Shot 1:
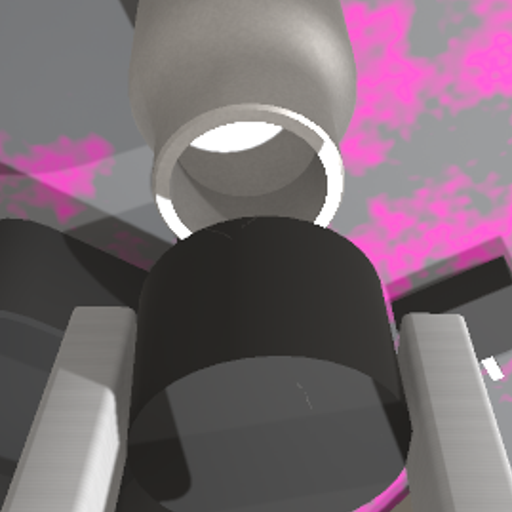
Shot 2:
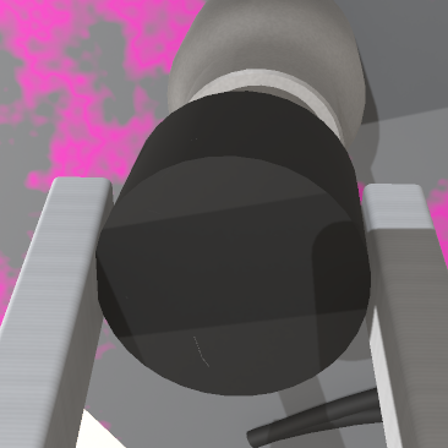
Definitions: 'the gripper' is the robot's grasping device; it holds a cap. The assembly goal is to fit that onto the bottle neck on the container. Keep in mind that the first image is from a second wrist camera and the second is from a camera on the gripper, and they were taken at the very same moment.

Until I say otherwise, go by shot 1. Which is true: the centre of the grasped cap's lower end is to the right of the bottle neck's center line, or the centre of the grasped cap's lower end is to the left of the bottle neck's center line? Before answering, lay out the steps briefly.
Leading end at [261, 310], bottle neck at [249, 190]
Gap along the axis ≈ 27.8 mm
Pushed straight on, it lands at [255, 204]
Its miss has a component of 5.2 px to the right
Scale that way ≈ 5.55 px/mm
Offset = 5.2 / 5.55 = 0.9 mm
Final answer: right
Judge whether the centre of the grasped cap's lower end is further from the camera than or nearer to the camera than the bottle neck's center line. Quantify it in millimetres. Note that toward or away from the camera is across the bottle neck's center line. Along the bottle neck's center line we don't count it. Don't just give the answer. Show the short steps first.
Shot 1: leading end at [261, 310], bottle neck at [249, 190]
Shot 2: leading end at [244, 198], bottle neck at [258, 152]
Let g be the gap along the axis, d the offset away from shot 1's camera, and s the offset to the right in shot 1
s ≈ 0.9 mm
In shot 1 it looks 18.9 mm out along the axis: 0.59 g + 0.81 d = 18.9
In shot 2 it looks 8.0 mm out along the axis: 0.38 g - 0.91 d + 0.13 s = 8.0
Solving: g = 27.9 mm, d = 3.0 mm
Final answer: further, 3.0 mm
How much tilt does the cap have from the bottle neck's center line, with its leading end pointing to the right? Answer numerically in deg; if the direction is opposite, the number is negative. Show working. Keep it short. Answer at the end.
Leading end at [261, 310]
20 mm back along its center line: [268, 410]
If it were straight, that would be at [268, 410]
The difference has a component of 0.0 px to the left
At about 7.11 px/mm, that's 0.0 / 7.11 = 0.0 mm
Its back end leans asin(0.0 / 20) = 0° that way
Final answer: 0
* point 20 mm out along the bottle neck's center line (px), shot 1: [253, 264]
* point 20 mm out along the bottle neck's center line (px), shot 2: [252, 195]
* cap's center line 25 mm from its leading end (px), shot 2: [232, 275]
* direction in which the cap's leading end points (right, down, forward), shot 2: [0.07, -0.39, 0.92]
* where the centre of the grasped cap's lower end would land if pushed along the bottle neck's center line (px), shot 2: [253, 138]
